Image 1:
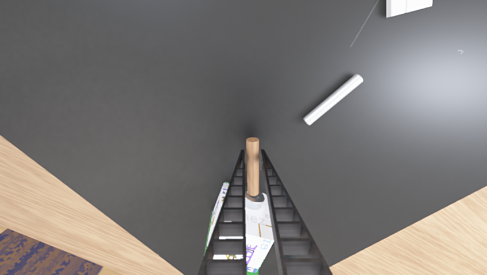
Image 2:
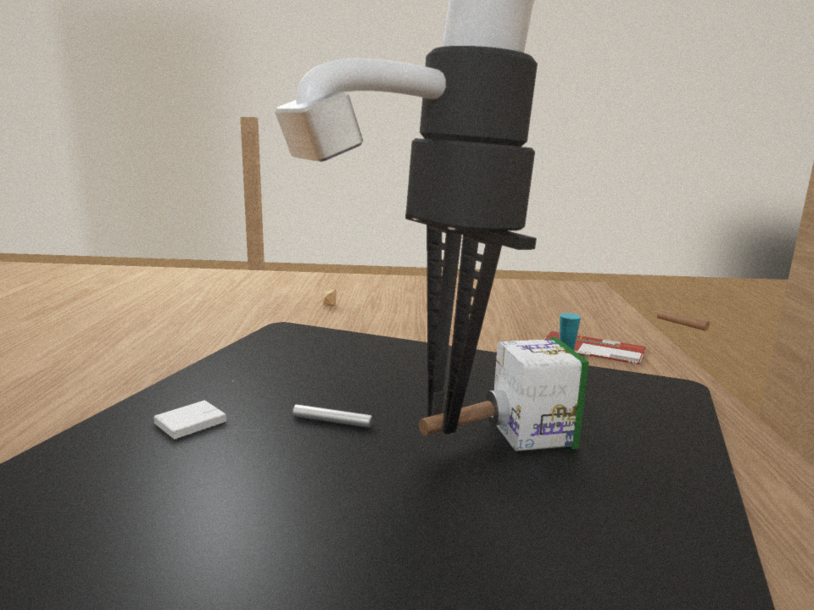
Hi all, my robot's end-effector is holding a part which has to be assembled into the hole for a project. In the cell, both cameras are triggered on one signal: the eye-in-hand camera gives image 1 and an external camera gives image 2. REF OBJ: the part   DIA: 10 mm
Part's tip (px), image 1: (253, 192)
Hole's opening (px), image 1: (253, 194)
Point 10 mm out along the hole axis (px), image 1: (257, 185)
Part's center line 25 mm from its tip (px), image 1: (252, 168)
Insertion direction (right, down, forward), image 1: [-0.33, 0.88, 0.33]
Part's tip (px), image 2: (489, 408)
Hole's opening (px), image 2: (491, 408)
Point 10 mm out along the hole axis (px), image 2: (477, 409)
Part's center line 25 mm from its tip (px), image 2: (458, 417)
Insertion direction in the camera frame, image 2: [0.98, -0.04, 0.20]
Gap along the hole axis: 2.0 mm
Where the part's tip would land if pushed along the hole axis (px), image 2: (492, 408)
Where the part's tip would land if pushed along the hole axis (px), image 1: (252, 194)

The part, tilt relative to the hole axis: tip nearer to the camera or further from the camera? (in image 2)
Further

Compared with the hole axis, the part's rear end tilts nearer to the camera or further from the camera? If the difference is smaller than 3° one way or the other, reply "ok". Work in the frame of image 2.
Nearer

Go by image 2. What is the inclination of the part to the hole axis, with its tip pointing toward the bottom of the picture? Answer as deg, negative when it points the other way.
-9

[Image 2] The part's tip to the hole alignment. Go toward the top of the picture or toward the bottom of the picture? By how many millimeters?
0.3 mm up

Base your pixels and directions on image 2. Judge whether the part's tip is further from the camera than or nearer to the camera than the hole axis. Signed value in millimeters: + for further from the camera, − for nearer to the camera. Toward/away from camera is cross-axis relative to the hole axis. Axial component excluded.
-0.9

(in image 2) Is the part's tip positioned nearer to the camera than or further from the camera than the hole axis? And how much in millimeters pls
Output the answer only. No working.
0.9 mm nearer

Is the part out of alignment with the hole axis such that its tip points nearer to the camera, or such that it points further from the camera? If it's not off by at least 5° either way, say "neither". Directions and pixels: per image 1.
Further

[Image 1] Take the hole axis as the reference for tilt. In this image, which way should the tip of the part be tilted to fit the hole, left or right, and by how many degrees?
Left, 20 degrees

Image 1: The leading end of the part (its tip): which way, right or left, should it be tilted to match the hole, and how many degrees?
Left, 20°
